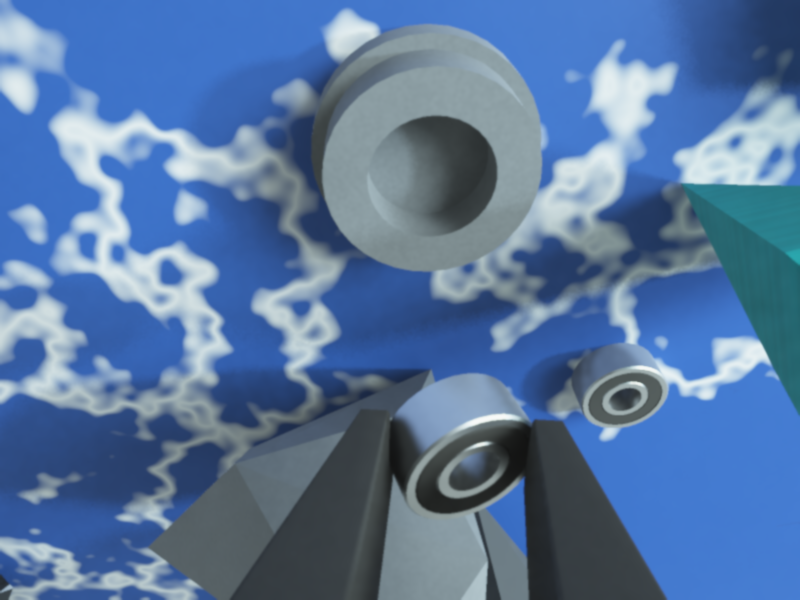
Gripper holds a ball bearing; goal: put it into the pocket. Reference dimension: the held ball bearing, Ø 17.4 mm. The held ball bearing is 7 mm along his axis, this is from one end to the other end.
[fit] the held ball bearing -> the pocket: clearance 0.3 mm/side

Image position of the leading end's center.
(448, 426)
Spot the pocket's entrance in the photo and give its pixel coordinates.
(432, 179)
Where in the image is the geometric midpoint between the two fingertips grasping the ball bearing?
(458, 447)
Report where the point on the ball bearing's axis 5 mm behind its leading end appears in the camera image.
(465, 457)
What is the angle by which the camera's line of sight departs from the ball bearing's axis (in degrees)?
54
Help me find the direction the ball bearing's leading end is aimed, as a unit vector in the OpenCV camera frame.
[-0.35, -0.56, 0.75]
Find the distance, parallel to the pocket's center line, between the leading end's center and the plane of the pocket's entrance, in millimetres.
25.1 mm
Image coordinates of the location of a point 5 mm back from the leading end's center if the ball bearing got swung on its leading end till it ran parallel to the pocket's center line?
(454, 458)
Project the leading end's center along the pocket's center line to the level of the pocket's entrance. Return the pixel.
(428, 306)
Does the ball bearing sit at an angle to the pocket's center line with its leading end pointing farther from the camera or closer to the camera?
closer
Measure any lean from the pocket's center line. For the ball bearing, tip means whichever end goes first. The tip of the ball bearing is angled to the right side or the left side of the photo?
It is angled to the left side.
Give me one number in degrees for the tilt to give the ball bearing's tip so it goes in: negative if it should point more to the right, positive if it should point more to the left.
-17°
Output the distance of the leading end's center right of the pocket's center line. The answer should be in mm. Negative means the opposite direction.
-4.1
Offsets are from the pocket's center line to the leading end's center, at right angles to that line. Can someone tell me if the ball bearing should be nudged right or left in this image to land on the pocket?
It should be nudged right.
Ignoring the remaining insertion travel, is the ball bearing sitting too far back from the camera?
Yes.
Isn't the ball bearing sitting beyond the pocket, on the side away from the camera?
Yes
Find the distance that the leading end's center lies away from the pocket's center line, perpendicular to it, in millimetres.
21.8
